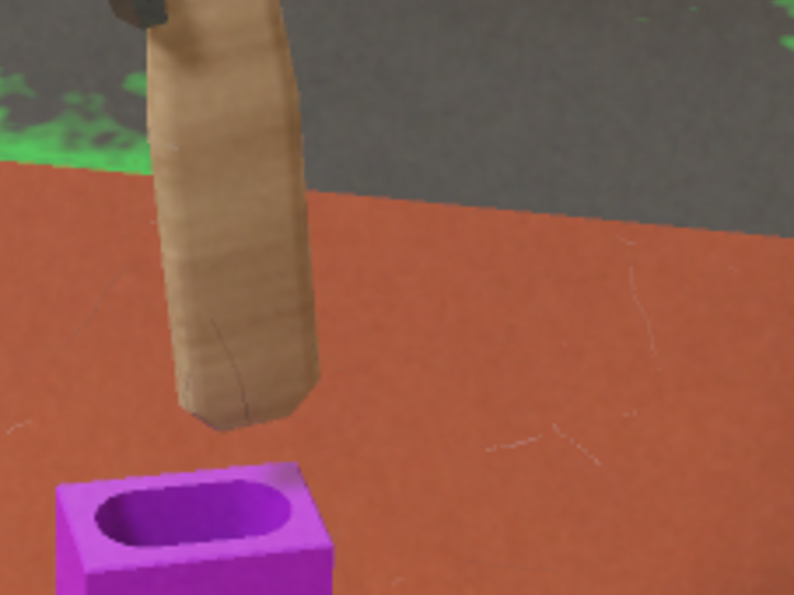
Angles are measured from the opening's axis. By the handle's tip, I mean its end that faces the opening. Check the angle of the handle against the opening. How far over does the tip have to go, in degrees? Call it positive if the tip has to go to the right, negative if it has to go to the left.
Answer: -6°

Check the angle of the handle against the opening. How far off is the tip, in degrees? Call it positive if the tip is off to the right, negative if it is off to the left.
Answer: +6°

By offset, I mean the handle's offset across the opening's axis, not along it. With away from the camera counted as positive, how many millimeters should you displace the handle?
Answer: -1.9 mm

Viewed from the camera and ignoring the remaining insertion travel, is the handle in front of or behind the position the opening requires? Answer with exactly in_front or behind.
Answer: behind

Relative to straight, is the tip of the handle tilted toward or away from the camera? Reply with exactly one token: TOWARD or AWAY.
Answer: AWAY

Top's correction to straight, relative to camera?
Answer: 4° away from the camera.

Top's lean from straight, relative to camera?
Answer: 4° toward the camera.

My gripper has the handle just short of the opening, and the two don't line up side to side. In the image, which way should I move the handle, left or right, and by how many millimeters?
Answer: Left, 6.4 mm

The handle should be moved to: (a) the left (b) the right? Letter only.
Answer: a
